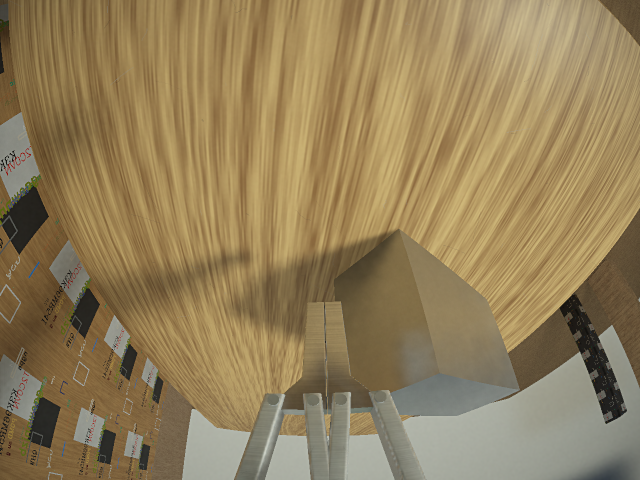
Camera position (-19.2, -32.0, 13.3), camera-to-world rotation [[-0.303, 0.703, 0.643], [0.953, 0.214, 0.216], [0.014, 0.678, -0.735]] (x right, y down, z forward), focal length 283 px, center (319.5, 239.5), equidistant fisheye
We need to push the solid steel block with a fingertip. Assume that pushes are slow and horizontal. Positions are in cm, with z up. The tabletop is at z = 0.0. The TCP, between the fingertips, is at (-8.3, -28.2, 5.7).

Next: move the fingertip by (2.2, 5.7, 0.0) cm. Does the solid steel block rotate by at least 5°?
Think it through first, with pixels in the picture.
The push goes from (324, 307) to (401, 339).
In the picture, it goes mostly right.
The center of mass is at (437, 342). Projected to the push's height, it's at (439, 353).
The push's line passes through the center of mass.
Pushing right, through the center of mass, slides it with almost no turn.
Answer: No
